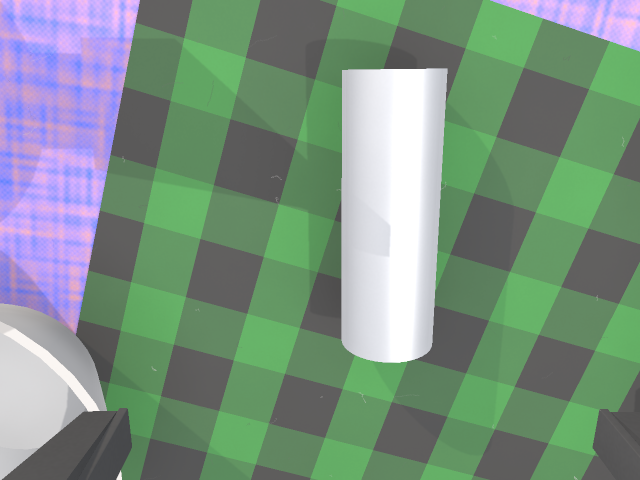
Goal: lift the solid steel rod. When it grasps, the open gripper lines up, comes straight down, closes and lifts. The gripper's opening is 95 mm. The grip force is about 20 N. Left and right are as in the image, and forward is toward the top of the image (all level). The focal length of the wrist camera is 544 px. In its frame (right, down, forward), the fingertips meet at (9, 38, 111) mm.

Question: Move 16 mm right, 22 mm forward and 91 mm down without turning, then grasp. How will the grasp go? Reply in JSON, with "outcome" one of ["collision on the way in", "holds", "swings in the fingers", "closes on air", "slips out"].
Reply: {"outcome": "holds"}
